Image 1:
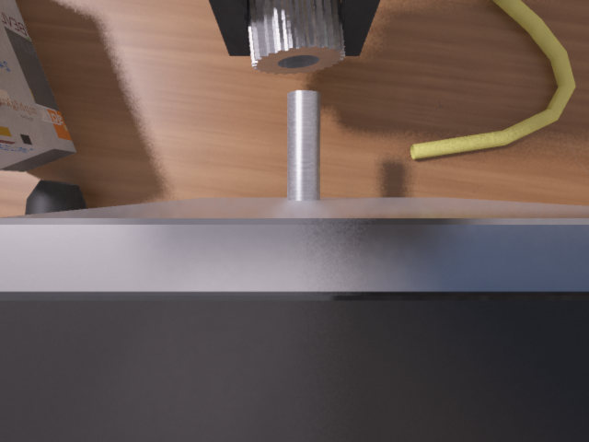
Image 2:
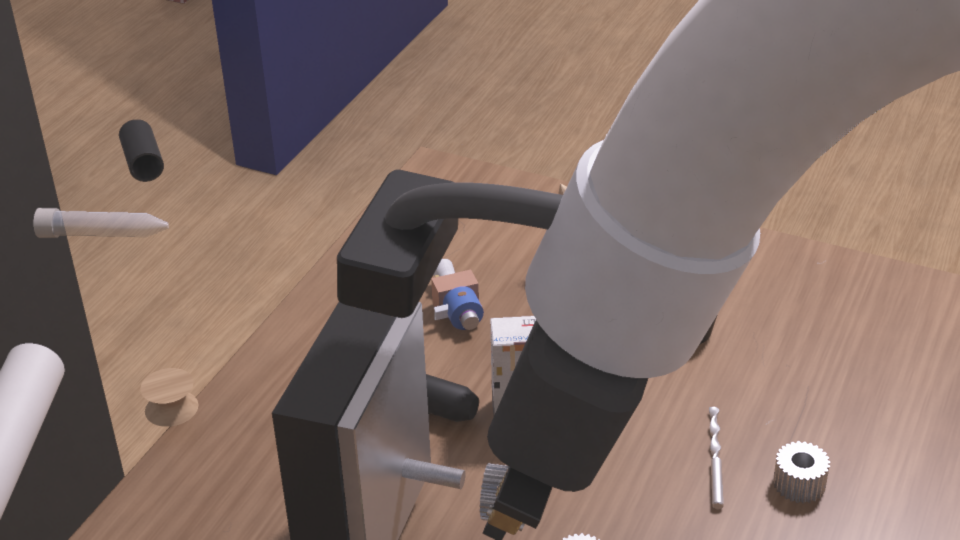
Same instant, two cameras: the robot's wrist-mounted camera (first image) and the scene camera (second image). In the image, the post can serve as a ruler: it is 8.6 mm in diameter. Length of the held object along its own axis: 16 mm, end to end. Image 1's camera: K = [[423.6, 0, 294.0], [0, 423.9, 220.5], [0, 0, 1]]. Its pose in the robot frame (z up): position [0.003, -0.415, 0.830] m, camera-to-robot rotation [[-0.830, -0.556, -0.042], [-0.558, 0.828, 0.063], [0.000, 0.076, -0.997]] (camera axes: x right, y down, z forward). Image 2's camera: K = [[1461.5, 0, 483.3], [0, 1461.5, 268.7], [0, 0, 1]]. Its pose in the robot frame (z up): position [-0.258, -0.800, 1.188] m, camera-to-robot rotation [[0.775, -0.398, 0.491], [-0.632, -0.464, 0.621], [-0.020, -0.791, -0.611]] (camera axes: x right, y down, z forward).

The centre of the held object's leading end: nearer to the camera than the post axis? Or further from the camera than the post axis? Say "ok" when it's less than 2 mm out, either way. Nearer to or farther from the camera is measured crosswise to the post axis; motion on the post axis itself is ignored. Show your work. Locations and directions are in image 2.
Image 2: leading end at (485, 491), post at (462, 479)
Image 1: leading end at (298, 61), post at (303, 94)
Let g be the gap along the axis, d the offset away from image 2's camera, and s the offset downward in image 2
s ≈ 3.1 mm
In image 2 it looks 10.8 mm out along the axis: 0.97 g + 0.23 d = 10.8
In image 1 it looks -1.5 mm across the axis (right is positive): -0.69 d + 0.72 s = -1.5
Solving: g = 9.9 mm, d = 5.4 mm
Final answer: further

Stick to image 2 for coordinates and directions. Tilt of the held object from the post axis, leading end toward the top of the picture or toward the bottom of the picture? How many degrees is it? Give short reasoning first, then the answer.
Leading end at (485, 491)
10 mm back along its center line: (507, 494)
If it were straight, that would be at (506, 496)
The difference has a component of 1.8 px toward the top of the picture
At about 2.28 px/mm, that's 1.8 / 2.28 = 0.8 mm
Its rear end leans asin(0.8 / 10) = 5° that way, so its leading end points toward the bottom of the picture
Final answer: 5° down

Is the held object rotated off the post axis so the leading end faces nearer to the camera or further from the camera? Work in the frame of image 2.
nearer
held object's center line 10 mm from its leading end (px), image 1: (294, 23)
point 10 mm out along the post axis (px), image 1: (304, 54)
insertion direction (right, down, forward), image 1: [0.00, 1.00, 0.08]
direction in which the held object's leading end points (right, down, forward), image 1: [0.10, 0.99, 0.09]
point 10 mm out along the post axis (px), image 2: (484, 484)
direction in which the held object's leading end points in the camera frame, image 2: [-0.98, -0.10, 0.17]
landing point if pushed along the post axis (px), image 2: (463, 487)
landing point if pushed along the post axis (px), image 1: (298, 99)
